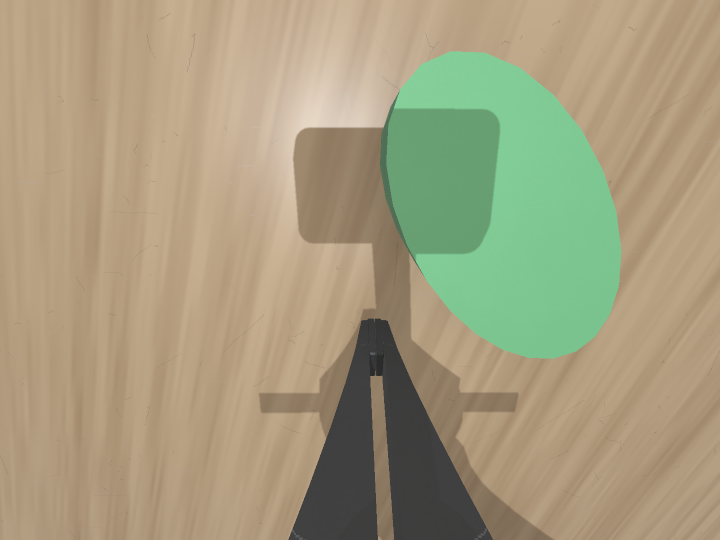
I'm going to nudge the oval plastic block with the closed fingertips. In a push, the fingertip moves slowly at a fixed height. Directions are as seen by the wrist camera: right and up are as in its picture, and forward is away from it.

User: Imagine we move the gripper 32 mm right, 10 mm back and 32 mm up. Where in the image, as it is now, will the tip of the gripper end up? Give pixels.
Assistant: (463, 248)

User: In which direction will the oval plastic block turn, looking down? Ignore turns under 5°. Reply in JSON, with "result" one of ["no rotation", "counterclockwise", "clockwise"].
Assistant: {"result": "no rotation"}
